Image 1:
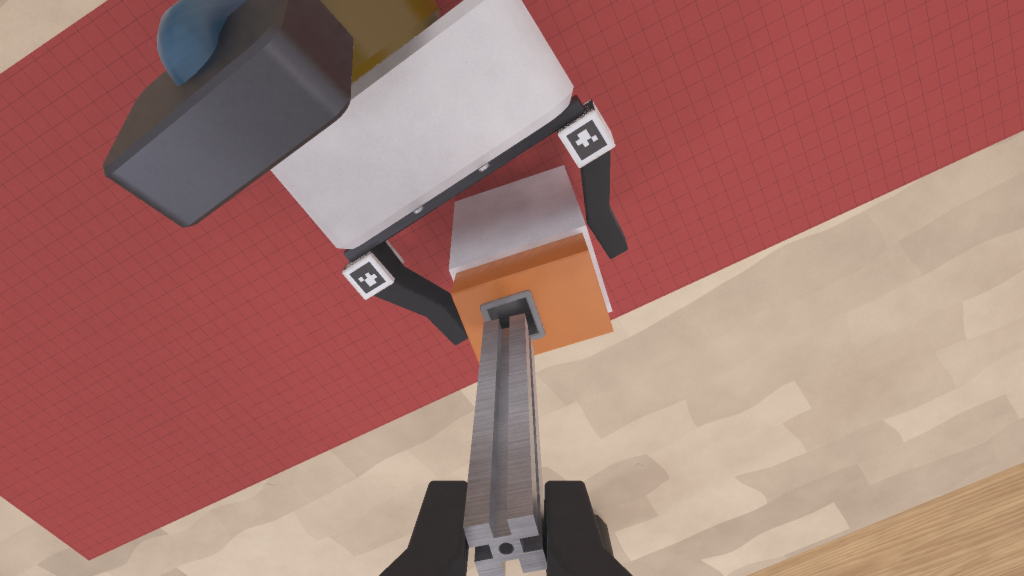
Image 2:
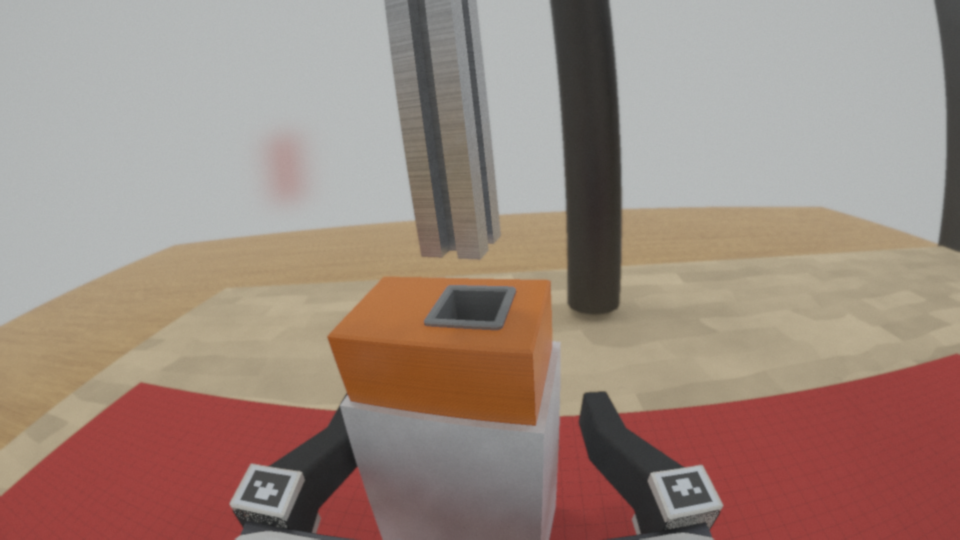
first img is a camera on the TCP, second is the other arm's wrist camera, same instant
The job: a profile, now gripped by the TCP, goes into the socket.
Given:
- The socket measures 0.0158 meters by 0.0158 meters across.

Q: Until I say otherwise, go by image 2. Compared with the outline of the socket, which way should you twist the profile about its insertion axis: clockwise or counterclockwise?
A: Twist it counterclockwise.
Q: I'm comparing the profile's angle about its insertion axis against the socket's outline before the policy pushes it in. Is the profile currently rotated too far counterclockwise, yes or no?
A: No.
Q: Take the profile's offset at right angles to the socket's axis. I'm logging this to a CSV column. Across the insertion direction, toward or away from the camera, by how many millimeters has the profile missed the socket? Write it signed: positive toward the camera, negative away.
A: 2.7
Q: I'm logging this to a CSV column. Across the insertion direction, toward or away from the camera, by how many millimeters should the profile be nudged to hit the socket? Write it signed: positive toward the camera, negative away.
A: -2.7
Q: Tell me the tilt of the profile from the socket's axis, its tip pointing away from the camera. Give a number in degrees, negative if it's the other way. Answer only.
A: 0
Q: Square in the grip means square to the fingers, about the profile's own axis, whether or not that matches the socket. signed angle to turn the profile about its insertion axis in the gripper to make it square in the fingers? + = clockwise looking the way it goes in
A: +13°
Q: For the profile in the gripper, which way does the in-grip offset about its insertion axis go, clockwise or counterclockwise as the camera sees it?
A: counterclockwise
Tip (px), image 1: x=509, y=336
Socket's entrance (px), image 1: x=512, y=321
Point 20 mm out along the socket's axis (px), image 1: x=512, y=344
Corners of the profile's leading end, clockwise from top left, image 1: x=483, y=322, x=524, y=313, x=533, y=349, x=493, y=358
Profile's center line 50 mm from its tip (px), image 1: x=508, y=412
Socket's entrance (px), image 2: x=471, y=303
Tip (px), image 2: x=462, y=245
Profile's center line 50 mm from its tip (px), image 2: x=436, y=35
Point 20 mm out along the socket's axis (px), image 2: x=462, y=232
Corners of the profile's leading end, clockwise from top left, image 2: x=421, y=256, x=447, y=234, x=501, y=235, x=480, y=259
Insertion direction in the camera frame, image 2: [0.11, 0.90, 0.42]
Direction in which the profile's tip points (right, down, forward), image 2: [0.10, 0.90, 0.42]
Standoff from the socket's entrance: 0.0176 m
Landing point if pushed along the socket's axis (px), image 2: x=470, y=308
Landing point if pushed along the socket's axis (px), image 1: x=509, y=316
